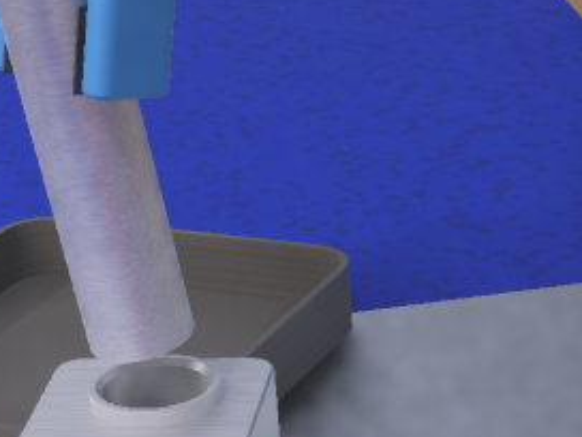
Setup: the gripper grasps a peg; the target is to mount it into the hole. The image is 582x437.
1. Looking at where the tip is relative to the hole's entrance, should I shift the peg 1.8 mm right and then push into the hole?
No. Tilt the peg's top 8° right and 3° away from the camera, pivoting on its tip. Then make that move, and guide it straight in.
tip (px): [142, 335]
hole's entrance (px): [154, 382]
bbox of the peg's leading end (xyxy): [90, 309, 194, 362]
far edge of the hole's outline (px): [152, 360]
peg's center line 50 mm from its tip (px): [92, 146]
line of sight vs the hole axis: 65°
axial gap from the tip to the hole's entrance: 12.2 mm
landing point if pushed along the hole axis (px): [147, 382]
